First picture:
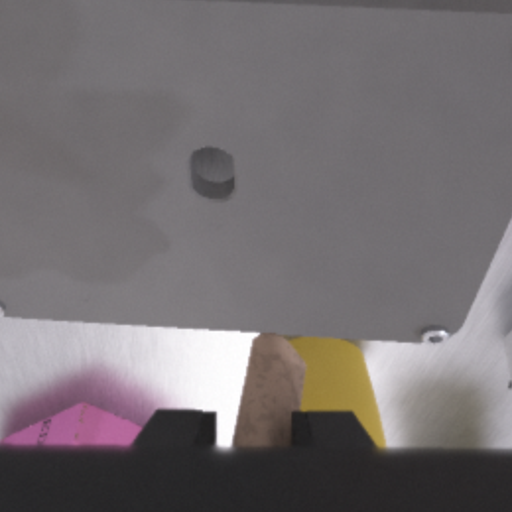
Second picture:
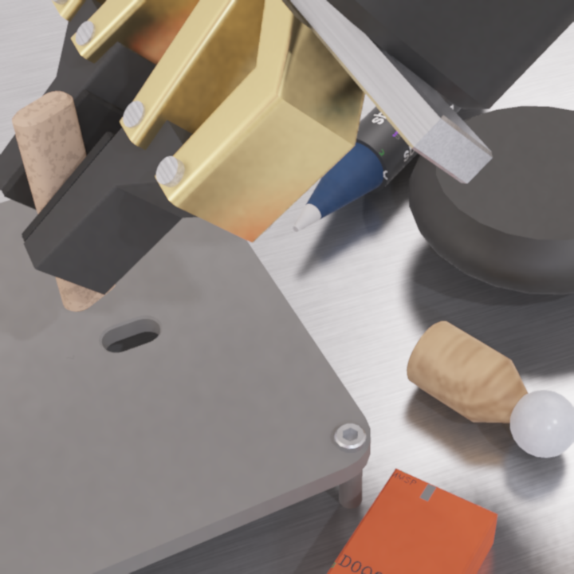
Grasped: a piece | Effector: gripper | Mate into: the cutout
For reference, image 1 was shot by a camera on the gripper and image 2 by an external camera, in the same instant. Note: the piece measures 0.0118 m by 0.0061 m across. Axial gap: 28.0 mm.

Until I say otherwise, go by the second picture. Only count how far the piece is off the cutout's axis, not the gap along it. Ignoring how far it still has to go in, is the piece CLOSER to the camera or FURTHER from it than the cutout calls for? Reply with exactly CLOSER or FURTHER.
CLOSER

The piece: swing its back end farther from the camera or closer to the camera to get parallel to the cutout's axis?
Closer

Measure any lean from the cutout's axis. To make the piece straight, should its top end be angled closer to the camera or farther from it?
It should be angled closer to the camera.

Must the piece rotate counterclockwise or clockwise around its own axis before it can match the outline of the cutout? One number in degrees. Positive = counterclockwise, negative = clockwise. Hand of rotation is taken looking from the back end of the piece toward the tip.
-27.3

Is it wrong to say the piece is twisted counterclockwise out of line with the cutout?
No

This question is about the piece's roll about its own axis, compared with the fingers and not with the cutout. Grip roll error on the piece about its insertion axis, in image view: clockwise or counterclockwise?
counterclockwise

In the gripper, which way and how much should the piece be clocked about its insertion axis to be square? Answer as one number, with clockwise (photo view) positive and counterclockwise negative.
27.2°

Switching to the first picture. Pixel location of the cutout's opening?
(212, 176)

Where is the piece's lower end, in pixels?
(280, 349)

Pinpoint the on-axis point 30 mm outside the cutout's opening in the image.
(189, 326)

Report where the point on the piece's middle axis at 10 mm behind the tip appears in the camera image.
(270, 409)

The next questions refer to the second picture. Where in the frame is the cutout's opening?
(130, 333)

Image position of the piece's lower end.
(90, 296)

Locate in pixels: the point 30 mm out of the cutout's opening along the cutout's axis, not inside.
(109, 232)

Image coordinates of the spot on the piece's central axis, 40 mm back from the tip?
(44, 116)

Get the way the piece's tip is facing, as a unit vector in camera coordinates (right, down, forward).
[0.09, 0.77, 0.63]

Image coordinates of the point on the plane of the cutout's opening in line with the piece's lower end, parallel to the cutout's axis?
(112, 389)

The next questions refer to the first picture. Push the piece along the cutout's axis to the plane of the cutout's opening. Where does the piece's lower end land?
(286, 212)

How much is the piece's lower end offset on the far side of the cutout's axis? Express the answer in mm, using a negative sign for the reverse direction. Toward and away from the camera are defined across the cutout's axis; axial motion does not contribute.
7.9

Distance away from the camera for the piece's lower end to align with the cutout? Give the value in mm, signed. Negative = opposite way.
-7.9
